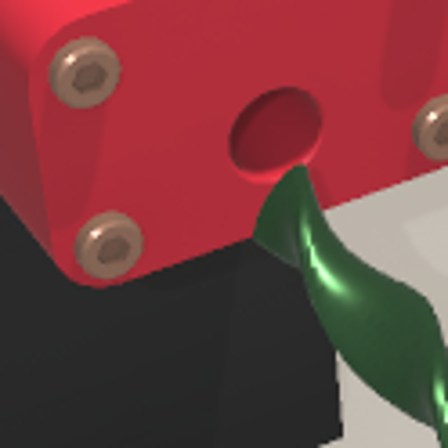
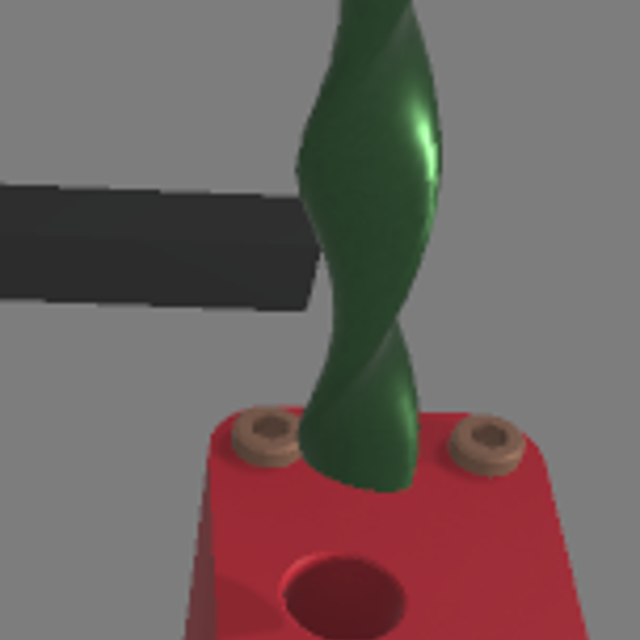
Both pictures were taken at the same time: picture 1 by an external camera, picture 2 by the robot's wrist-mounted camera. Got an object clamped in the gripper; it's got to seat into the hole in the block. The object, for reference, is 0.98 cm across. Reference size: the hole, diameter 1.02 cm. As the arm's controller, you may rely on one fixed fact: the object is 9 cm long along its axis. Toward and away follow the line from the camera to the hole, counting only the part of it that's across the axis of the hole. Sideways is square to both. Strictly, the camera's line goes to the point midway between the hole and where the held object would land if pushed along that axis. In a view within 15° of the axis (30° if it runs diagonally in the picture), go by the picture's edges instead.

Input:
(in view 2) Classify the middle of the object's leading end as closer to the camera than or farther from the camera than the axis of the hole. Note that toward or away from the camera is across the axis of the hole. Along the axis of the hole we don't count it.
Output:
farther

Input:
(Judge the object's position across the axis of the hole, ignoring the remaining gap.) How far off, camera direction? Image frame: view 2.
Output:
4 mm too far from the camera.

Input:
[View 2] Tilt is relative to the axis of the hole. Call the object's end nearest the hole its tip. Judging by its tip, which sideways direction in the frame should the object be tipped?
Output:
Left

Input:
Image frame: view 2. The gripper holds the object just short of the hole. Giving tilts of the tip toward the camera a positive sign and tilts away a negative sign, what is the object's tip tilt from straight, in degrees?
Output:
-5°

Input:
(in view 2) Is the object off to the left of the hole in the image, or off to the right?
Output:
It's off to the left.

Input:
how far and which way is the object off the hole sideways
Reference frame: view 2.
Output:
1 mm left

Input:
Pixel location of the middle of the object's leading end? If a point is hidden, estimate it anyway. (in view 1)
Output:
[280, 204]

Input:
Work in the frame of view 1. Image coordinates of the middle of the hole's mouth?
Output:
[276, 135]

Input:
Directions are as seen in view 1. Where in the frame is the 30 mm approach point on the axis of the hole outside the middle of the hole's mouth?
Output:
[419, 291]

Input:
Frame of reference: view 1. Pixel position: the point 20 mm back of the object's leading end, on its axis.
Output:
[386, 331]

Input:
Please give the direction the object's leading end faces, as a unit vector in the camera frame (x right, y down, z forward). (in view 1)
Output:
[-0.54, -0.66, 0.53]

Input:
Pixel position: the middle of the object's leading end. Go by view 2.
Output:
[356, 467]

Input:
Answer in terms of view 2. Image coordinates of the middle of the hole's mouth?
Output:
[343, 596]

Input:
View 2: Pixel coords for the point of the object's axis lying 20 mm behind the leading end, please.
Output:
[364, 265]

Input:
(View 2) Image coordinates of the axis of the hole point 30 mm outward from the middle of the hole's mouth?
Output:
[413, 298]

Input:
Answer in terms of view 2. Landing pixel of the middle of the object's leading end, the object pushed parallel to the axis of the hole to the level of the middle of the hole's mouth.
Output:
[336, 557]

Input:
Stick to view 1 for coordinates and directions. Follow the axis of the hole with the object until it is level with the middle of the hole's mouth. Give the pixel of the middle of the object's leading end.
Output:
[234, 151]
